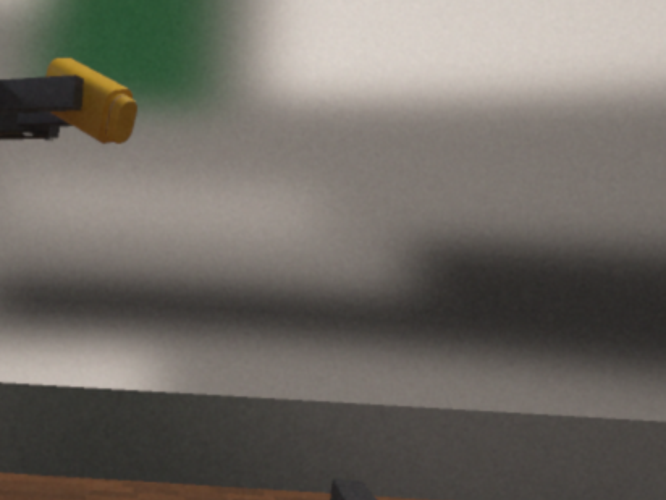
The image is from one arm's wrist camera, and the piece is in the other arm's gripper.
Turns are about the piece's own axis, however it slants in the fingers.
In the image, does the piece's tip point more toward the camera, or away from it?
toward
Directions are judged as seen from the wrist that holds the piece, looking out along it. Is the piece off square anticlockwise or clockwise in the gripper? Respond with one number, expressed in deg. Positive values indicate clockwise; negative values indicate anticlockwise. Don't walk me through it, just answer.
20
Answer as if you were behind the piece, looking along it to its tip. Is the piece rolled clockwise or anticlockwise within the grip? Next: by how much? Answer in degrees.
clockwise, 20°
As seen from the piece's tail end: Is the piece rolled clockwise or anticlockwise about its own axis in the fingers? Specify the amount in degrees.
clockwise, 20°
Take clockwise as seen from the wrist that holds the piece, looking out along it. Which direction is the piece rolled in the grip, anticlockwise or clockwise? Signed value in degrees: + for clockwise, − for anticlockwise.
20
